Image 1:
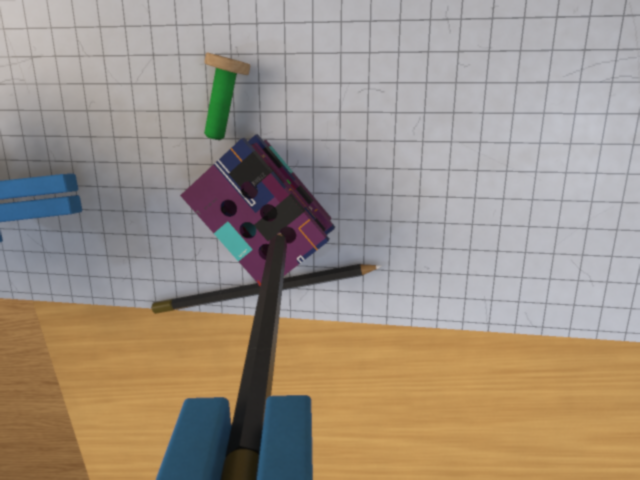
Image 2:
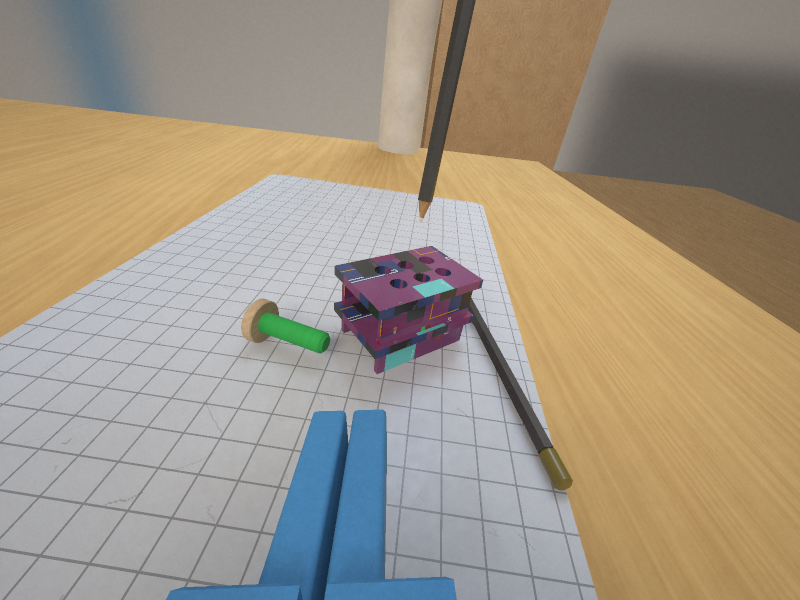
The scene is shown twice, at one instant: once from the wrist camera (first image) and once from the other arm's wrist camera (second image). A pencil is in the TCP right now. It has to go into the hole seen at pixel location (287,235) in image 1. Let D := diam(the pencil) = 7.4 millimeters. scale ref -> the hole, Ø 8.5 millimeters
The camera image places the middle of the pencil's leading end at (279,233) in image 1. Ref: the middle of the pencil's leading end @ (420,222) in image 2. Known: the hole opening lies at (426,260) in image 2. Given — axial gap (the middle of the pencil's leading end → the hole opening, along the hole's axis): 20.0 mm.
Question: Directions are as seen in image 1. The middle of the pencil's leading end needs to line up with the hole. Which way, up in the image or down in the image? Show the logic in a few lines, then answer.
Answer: Leading end at (279,233), hole at (287,235)
Gap along the axis ≈ 20.0 mm
Pushed straight in, it lands at (289,222)
Its miss has a component of 12.7 px up in the image
Scale that way ≈ 2.02 px/mm
Offset = 12.7 / 2.02 = 6.3 mm
=> Down
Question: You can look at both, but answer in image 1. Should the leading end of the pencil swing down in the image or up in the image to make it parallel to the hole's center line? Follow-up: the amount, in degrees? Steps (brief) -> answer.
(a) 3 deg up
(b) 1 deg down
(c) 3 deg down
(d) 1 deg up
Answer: Leading end at (279,233)
50 mm back along its center line: (272,282)
If it were straight, that would be at (245,273)
The difference has a component of 7.8 px down in the image
At about 2.76 px/mm, that's 7.8 / 2.76 = 2.8 mm
Its tail end leans asin(2.8 / 50) = 3° that way, so its leading end points up in the image
=> c
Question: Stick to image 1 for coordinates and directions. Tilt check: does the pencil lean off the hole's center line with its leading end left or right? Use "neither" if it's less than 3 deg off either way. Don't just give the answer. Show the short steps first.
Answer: Leading end at (279,233)
50 mm back along its center line: (272,282)
If it were straight, that would be at (245,273)
The difference has a component of 25.9 px right
At about 2.86 px/mm, that's 25.9 / 2.86 = 9.1 mm
Its tail end leans asin(9.1 / 50) = 10° that way, so its leading end points left
=> Left
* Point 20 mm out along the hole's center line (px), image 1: (277,247)
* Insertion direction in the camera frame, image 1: [0.15, -0.29, 0.94]
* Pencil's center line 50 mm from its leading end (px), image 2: (443,114)
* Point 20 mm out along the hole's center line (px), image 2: (432,225)
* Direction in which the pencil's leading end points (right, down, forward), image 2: [-0.19, 0.90, 0.40]
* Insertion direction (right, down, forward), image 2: [-0.11, 0.82, 0.56]
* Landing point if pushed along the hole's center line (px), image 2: (415,257)
